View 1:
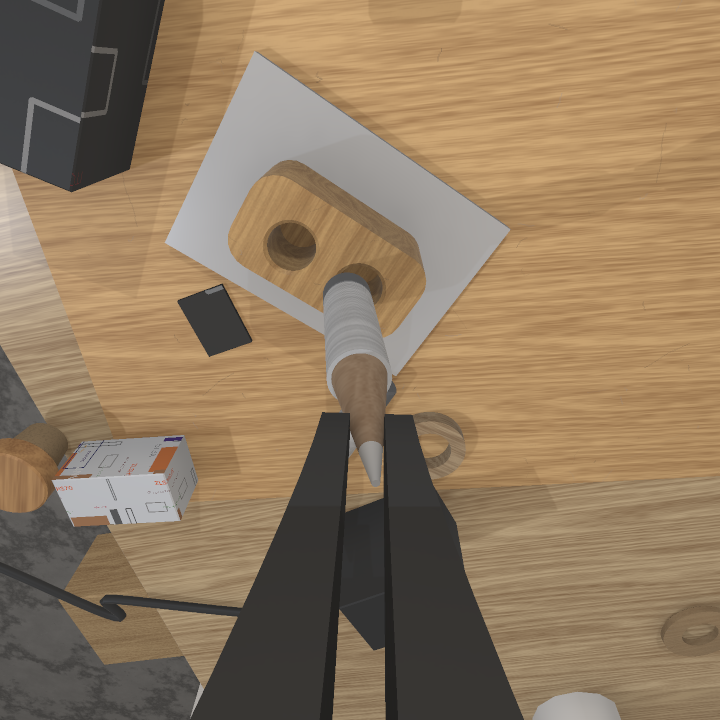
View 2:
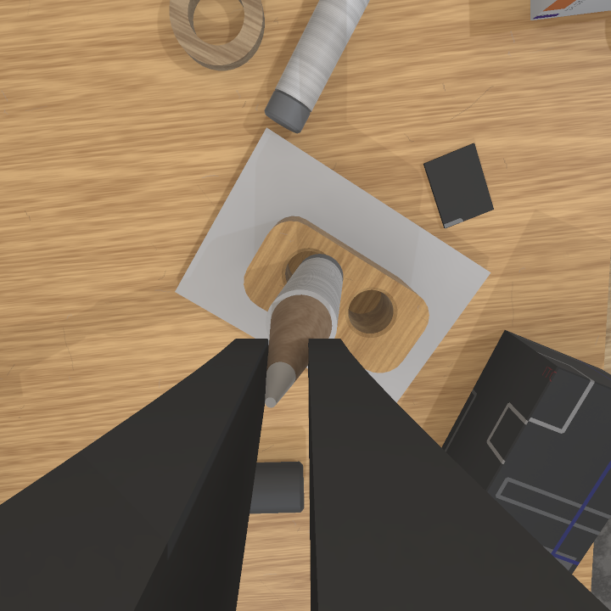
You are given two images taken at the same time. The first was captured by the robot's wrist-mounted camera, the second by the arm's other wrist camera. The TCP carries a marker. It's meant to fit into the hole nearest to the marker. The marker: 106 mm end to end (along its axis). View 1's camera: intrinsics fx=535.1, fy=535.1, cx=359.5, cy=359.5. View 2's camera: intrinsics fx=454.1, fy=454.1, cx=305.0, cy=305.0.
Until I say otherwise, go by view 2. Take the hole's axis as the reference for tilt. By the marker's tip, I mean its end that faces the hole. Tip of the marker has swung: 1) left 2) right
2
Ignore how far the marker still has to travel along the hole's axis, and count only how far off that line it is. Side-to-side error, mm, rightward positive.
4.4 mm
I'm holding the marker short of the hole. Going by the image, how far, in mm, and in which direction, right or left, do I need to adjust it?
4.4 mm, left
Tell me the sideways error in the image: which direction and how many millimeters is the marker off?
Right, 4.4 mm
